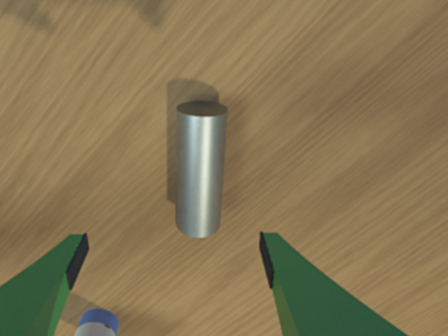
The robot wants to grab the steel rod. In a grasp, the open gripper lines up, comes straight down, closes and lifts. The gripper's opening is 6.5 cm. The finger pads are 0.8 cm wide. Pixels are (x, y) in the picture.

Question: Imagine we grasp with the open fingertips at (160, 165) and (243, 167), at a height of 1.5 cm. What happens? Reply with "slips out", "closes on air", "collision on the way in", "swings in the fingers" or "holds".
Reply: holds
